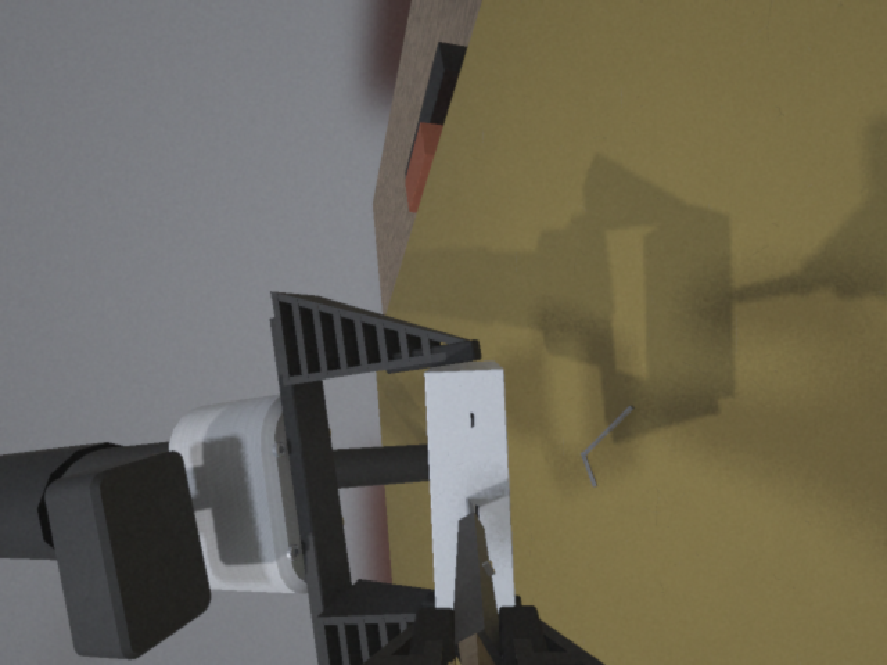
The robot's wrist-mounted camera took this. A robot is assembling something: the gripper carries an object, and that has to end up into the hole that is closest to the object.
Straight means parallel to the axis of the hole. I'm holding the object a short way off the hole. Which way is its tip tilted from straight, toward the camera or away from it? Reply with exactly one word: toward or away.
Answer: toward
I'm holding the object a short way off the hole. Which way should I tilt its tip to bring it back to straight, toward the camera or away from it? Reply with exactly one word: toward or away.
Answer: away
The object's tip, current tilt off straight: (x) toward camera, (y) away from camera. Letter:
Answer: x
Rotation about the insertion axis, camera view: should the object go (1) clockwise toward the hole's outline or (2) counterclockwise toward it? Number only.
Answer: 1
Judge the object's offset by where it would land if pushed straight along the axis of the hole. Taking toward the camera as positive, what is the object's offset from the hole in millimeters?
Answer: 3 mm
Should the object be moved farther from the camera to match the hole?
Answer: Yes
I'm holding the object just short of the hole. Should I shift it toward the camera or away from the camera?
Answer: I should shift it away from the camera.
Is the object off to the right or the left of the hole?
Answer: It's off to the left.
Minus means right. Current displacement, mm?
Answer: 2 mm
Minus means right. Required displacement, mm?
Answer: -2 mm
